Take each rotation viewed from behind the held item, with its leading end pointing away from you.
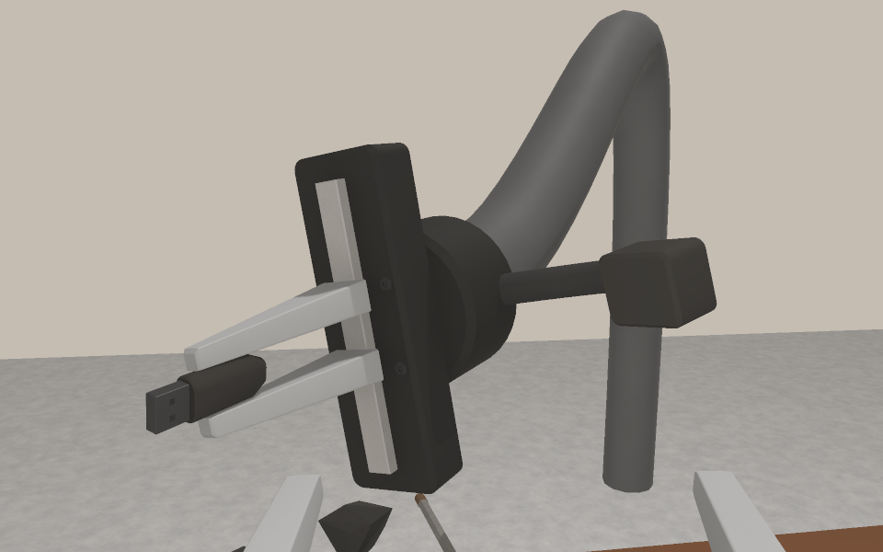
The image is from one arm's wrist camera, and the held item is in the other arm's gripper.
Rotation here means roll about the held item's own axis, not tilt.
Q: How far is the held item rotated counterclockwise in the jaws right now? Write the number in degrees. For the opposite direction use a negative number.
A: 18
